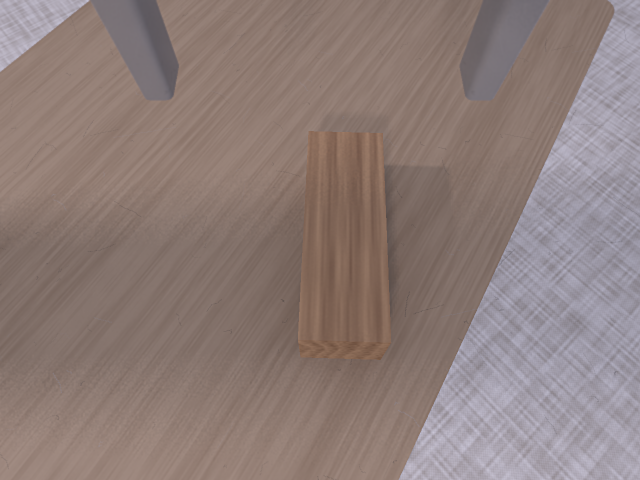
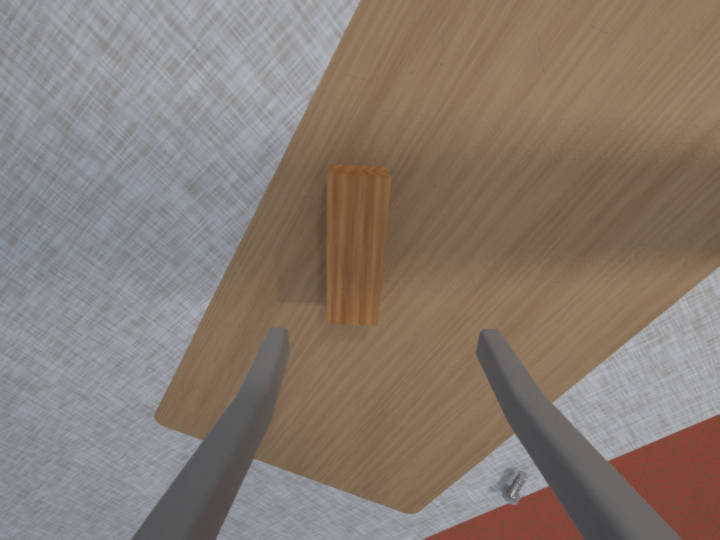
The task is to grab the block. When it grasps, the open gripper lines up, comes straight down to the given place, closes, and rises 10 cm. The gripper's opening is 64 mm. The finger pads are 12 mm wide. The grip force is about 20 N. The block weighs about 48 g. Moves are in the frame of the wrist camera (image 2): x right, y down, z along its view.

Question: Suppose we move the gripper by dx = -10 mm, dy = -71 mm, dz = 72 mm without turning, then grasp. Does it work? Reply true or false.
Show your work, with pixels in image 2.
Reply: Open fingertips: (298, 185) and (414, 186)
Their height above the table: 10 mm
Way in: clear.
The fingers overlap it by 19 mm from their tips.
Width at the pads: 31 mm
Once gripped, the pads press on it head-on.
Weight: about 48 g
Center of mass: (355, 248), 36 mm horizontally from the middle of where it's gripped
The pads can hold that.
Answer: true

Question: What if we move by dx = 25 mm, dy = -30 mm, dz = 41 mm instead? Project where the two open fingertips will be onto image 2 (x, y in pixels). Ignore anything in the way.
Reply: (361, 257) and (500, 259)

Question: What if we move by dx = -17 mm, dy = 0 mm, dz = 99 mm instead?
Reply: (294, 308) and (396, 309)

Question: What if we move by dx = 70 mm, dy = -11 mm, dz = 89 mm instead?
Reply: (436, 291) and (542, 292)

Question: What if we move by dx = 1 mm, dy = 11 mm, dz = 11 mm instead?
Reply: (298, 364) and (469, 365)
